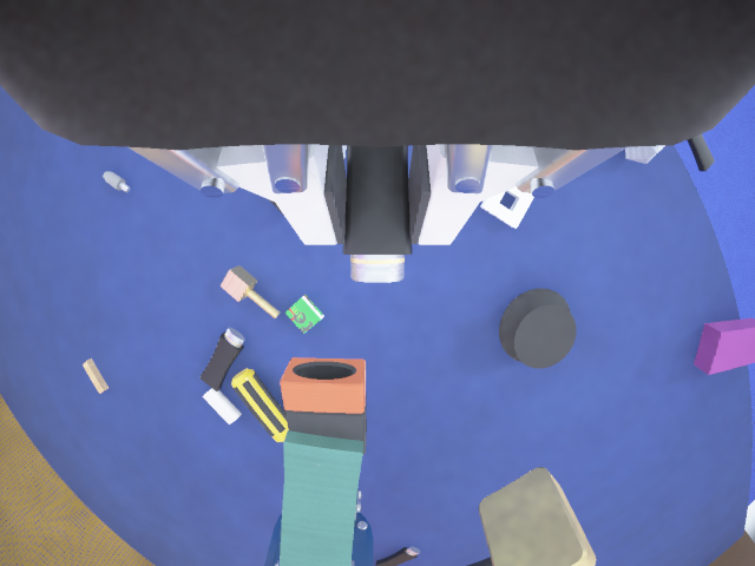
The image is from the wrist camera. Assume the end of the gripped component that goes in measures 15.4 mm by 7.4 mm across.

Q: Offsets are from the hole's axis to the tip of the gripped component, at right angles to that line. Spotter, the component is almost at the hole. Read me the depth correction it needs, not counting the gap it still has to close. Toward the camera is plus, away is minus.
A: +15 mm

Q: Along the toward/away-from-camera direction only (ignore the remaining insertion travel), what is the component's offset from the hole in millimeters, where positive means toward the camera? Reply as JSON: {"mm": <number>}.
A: {"mm": -15}

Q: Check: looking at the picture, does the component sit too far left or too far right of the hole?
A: Too far right
